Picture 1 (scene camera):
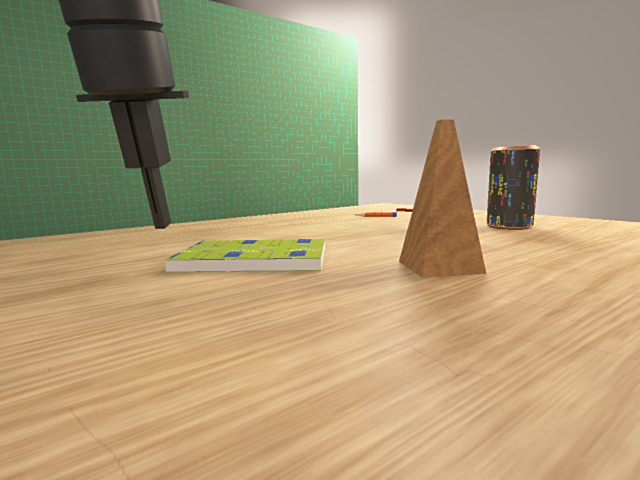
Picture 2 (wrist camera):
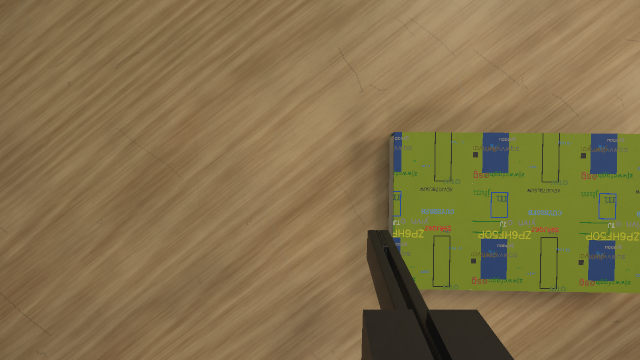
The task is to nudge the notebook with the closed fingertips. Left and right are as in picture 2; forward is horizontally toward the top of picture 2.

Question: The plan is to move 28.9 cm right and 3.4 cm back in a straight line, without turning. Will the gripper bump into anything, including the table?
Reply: Yes
